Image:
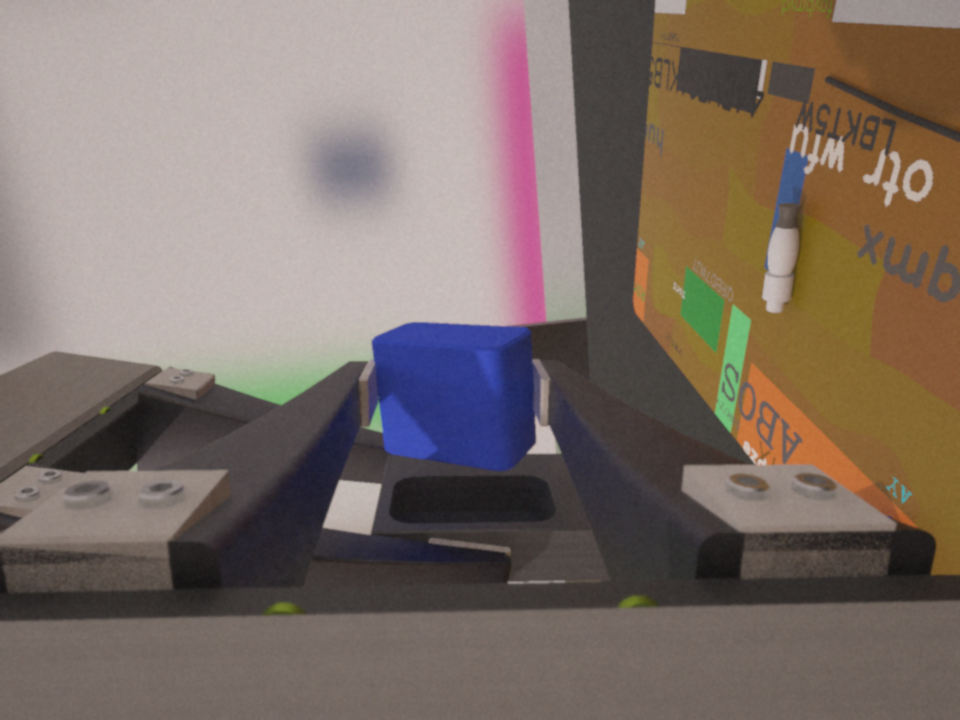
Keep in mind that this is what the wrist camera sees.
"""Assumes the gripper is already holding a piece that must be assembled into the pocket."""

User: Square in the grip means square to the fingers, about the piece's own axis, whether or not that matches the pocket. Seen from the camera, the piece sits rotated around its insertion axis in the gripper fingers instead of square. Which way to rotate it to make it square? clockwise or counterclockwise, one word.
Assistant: counterclockwise
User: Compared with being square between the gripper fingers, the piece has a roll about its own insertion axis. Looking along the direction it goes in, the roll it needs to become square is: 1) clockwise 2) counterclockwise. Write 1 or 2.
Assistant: 2
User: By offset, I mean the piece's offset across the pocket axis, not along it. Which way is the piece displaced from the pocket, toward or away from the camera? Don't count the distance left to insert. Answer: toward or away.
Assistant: away
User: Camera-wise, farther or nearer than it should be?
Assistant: Farther
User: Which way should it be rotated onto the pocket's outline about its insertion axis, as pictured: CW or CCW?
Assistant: CCW
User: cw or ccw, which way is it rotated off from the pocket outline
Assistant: cw
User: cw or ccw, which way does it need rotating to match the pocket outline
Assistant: ccw
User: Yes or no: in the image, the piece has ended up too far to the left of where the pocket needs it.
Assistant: Yes
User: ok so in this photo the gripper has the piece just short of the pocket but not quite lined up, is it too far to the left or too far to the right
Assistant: too far to the left
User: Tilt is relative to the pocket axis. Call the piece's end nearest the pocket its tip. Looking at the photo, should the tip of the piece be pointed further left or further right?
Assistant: It should be pointed further left.
